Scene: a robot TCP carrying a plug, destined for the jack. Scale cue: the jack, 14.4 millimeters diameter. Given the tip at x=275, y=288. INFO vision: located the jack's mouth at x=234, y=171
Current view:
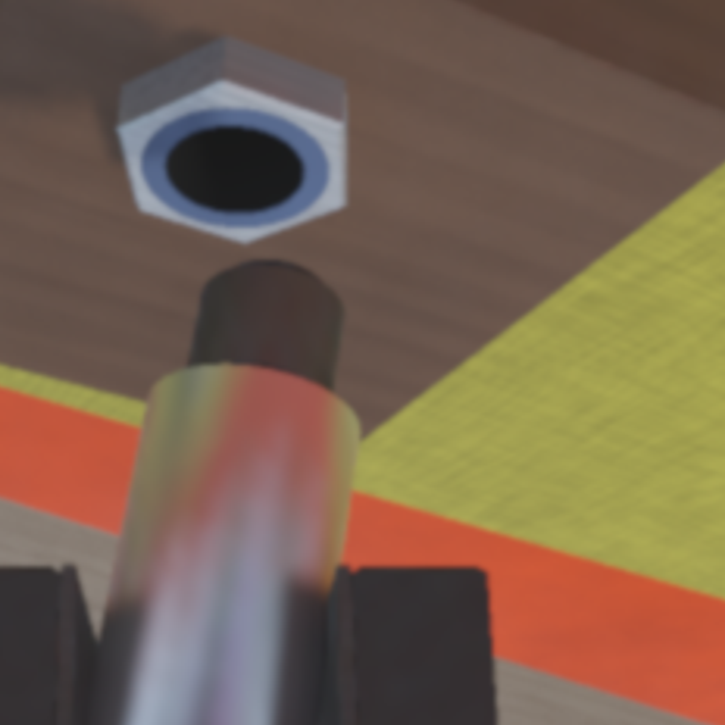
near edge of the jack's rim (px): x=236, y=124
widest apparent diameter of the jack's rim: 141 px
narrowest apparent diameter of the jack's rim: 89 px
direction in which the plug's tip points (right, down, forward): [0.17, -0.93, 0.33]
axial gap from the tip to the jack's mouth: 16.8 mm
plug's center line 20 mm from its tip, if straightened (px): x=265, y=483
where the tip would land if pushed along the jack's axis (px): x=284, y=140
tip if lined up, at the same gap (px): x=224, y=315
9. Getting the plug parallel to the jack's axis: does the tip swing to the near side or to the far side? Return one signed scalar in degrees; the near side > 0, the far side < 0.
0
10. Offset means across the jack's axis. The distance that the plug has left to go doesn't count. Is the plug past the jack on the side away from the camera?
No
